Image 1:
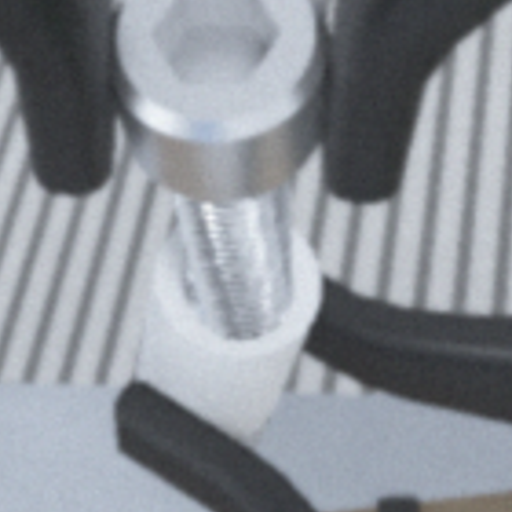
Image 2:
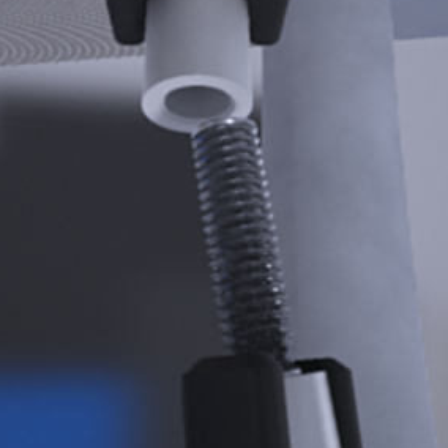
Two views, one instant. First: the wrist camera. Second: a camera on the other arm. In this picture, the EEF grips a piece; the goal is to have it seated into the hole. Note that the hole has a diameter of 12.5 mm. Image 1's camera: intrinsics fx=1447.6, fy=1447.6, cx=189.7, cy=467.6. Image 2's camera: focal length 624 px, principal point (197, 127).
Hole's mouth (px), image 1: (238, 279)
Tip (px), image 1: (242, 296)
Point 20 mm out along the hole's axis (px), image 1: (263, 197)
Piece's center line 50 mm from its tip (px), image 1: (217, 55)
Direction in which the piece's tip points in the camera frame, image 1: [0.08, 0.29, 0.95]
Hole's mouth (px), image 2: (197, 106)
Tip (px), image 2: (223, 129)
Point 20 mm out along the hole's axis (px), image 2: (197, 206)
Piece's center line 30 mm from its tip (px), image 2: (251, 303)
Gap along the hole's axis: 6.5 mm
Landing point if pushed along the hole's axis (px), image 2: (222, 98)
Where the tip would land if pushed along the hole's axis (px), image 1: (235, 319)

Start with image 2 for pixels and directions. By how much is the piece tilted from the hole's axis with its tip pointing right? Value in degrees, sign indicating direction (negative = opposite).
-8

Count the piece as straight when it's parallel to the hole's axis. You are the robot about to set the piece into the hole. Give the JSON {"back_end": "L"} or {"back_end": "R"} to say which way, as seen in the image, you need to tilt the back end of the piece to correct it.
{"back_end": "L"}

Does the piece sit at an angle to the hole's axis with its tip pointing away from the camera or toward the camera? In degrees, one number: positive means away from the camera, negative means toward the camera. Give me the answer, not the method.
-7

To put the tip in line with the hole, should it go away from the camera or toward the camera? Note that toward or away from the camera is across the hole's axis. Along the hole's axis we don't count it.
Away

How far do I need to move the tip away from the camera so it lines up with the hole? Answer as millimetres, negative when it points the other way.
+2.6

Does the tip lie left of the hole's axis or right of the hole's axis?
Right

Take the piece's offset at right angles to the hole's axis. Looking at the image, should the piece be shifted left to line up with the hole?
Yes

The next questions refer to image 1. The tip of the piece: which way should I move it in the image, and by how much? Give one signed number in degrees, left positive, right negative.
9°

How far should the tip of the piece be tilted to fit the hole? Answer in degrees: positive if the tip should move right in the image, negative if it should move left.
-9°
